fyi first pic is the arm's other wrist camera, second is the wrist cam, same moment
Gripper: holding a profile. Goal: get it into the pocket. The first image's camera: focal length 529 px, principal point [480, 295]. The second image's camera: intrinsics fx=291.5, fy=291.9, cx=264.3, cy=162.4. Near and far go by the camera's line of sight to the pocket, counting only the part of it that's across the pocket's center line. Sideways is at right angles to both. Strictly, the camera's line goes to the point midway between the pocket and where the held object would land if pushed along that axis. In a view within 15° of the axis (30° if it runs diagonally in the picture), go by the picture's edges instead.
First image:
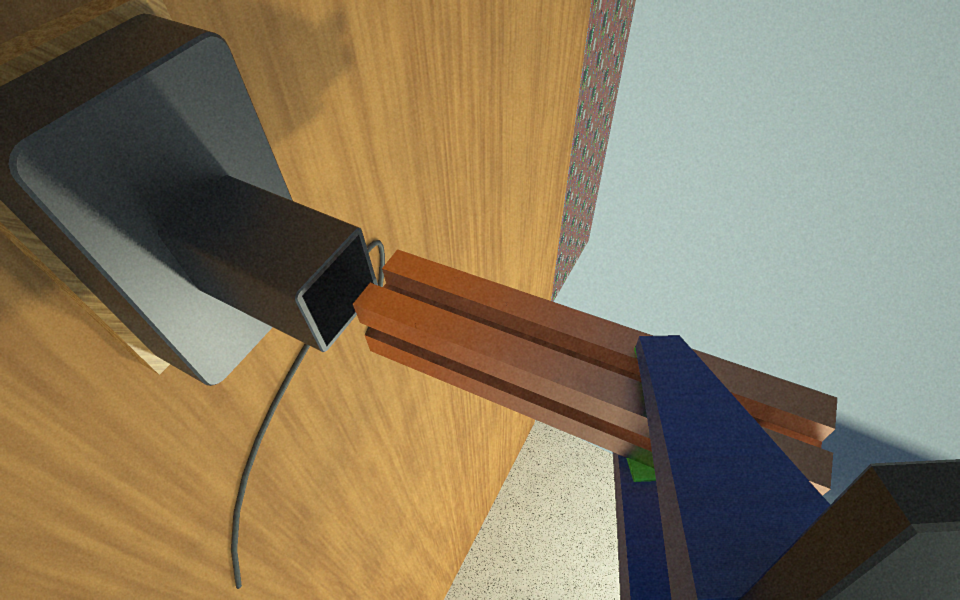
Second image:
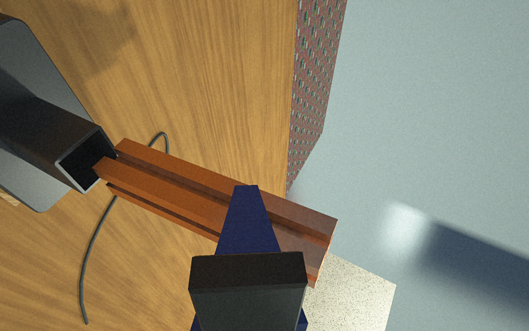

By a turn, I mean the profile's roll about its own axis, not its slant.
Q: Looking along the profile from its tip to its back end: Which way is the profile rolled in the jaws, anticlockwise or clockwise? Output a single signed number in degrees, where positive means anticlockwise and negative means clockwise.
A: -9.2
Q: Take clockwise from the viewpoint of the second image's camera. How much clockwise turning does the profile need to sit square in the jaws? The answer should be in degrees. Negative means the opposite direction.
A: 9.2
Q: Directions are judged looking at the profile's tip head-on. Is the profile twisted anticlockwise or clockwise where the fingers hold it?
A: Clockwise
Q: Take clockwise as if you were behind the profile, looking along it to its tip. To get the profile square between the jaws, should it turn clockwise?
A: Yes
